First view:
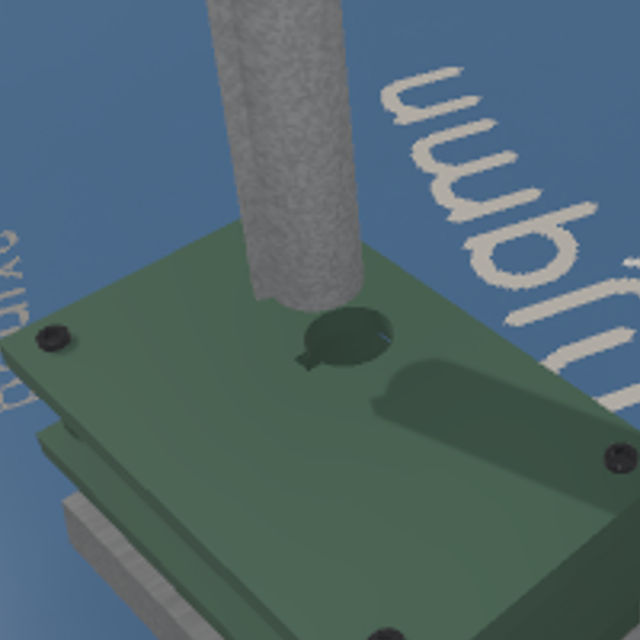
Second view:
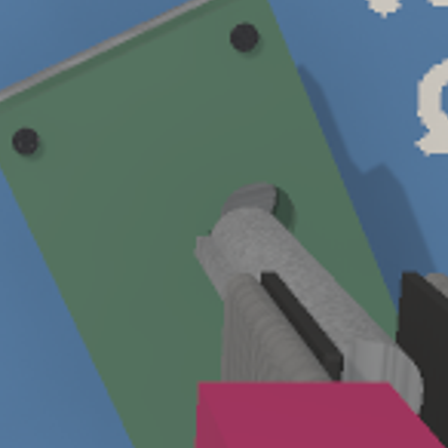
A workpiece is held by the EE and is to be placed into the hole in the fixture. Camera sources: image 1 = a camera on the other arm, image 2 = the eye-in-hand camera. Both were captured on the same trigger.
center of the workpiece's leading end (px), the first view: x=316, y=281
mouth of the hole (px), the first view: x=348, y=335
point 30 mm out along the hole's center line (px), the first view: x=320, y=153
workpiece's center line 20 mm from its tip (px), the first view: x=301, y=151
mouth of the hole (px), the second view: x=257, y=220
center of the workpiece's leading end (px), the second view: x=247, y=245
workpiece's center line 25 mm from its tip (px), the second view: x=278, y=284
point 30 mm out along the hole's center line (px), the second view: x=286, y=260
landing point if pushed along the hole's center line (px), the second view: x=237, y=230
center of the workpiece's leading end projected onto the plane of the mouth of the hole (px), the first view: x=328, y=348

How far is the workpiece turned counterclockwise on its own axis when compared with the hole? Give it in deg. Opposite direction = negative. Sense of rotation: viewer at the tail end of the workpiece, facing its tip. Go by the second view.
-26

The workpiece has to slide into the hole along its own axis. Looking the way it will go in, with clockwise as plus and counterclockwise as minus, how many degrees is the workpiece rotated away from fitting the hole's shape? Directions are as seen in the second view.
+26°

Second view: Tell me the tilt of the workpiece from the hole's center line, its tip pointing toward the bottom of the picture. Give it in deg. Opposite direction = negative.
-1

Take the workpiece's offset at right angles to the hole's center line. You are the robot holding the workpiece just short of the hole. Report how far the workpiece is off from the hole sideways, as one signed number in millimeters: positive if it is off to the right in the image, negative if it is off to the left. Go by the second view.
-3.2 mm

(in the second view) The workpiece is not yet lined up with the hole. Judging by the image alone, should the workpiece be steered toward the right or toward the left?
Toward the right

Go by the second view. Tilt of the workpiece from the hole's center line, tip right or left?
left

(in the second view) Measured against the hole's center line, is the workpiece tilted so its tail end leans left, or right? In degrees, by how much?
right, 2 deg

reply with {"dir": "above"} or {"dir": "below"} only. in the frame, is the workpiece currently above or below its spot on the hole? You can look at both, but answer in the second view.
{"dir": "below"}

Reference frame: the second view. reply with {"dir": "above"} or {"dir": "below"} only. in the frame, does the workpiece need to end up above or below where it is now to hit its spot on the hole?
{"dir": "above"}

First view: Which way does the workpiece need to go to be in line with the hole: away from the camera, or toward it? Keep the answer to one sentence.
It needs to go away from the camera.

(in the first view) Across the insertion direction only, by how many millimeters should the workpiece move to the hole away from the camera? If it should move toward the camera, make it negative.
+2.0 mm
